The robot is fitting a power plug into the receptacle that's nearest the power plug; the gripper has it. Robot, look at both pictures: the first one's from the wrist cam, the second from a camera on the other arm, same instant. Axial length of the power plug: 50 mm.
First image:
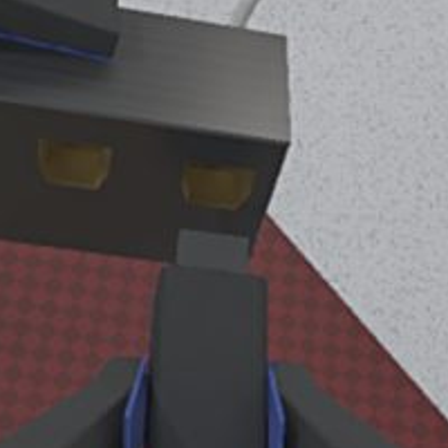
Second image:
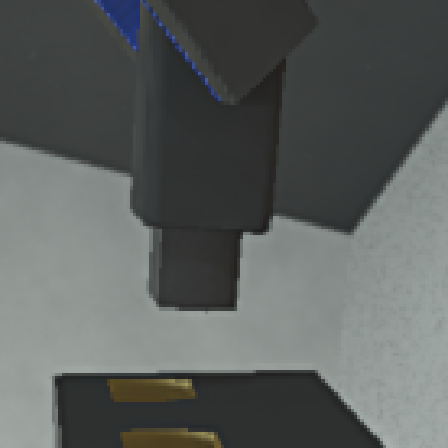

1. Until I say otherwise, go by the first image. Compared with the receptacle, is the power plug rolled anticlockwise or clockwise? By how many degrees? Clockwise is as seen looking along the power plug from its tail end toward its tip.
1° anticlockwise
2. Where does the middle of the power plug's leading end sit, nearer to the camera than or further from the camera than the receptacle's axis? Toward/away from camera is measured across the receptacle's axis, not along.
further
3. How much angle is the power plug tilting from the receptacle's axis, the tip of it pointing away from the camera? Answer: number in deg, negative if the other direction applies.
-4
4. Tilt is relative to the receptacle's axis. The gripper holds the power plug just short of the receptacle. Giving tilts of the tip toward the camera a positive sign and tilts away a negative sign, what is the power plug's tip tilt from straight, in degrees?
+4°
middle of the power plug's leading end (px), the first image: [209, 249]
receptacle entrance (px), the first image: [216, 186]
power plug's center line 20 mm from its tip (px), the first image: [206, 338]
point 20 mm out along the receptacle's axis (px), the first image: [214, 265]
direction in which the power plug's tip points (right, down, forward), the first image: [0.03, -0.86, 0.50]
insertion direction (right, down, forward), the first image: [0.03, -0.83, 0.56]
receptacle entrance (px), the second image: [152, 389]
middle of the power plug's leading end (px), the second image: [192, 303]
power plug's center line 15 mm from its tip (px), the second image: [200, 184]
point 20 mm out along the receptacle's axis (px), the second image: [150, 236]
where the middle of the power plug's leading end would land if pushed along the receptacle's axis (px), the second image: [191, 389]
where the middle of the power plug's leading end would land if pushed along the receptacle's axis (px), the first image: [210, 205]
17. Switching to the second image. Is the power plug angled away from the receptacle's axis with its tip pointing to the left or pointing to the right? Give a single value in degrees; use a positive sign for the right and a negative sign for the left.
-4
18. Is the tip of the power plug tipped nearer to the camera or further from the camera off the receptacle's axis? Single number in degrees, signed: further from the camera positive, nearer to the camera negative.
-1
